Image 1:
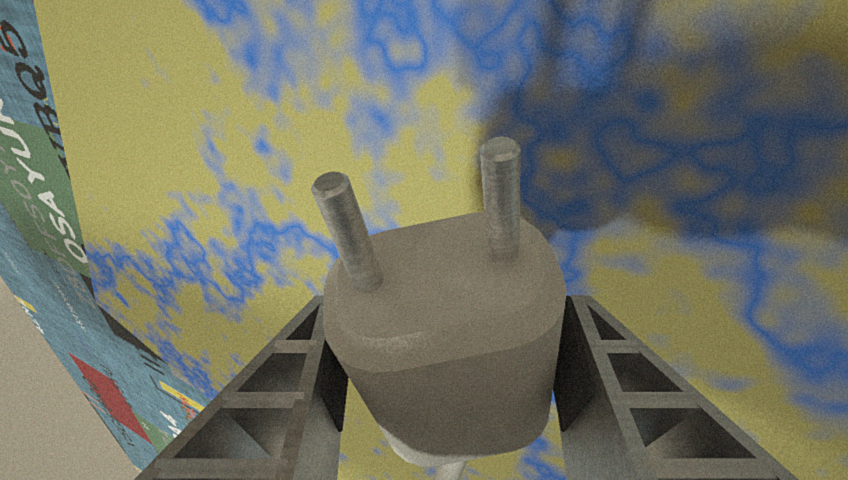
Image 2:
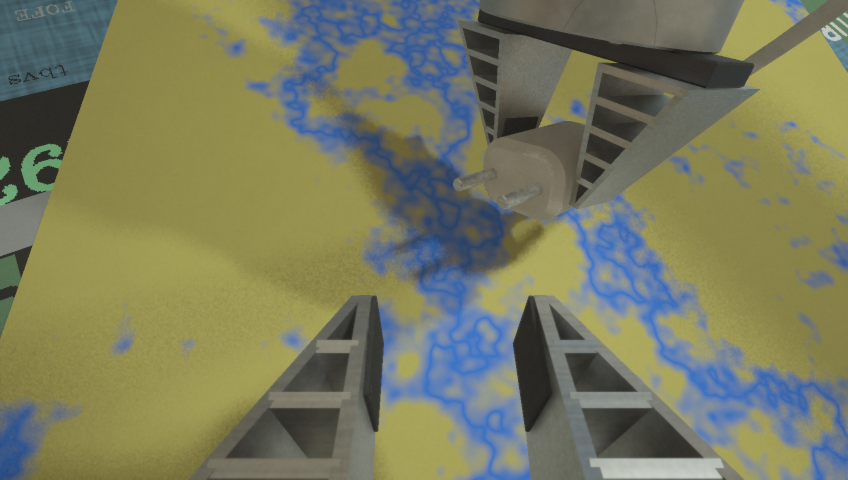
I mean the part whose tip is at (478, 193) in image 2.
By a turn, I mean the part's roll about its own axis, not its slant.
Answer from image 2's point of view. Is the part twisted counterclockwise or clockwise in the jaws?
counterclockwise

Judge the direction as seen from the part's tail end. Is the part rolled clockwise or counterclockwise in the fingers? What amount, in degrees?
clockwise, 8°
